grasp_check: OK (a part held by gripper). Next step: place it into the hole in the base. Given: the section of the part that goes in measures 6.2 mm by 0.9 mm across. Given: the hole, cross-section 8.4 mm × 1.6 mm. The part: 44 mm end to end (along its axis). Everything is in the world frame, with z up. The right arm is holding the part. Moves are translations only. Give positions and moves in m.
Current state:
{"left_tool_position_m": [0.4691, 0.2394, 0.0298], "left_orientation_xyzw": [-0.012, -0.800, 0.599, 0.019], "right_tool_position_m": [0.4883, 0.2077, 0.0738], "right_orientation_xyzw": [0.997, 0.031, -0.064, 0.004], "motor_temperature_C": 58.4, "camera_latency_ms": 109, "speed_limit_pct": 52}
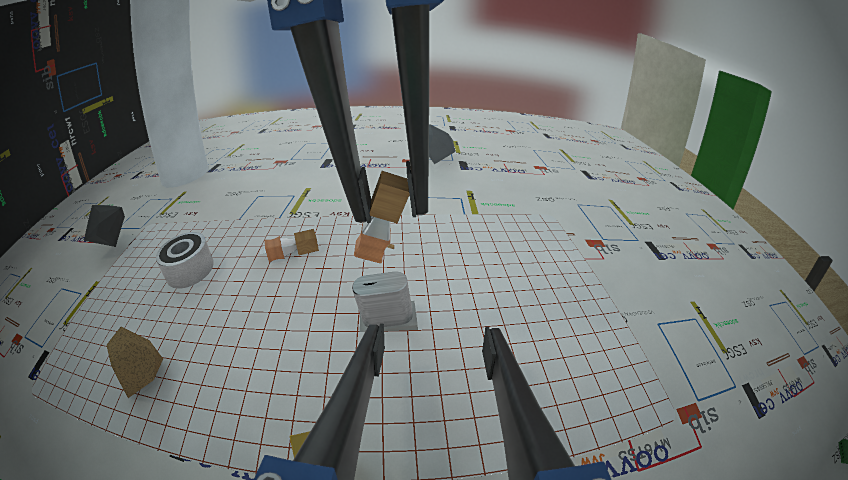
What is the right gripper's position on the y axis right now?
0.2077 m
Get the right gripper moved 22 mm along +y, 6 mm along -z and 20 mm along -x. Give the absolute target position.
[0.4683, 0.2297, 0.0678]
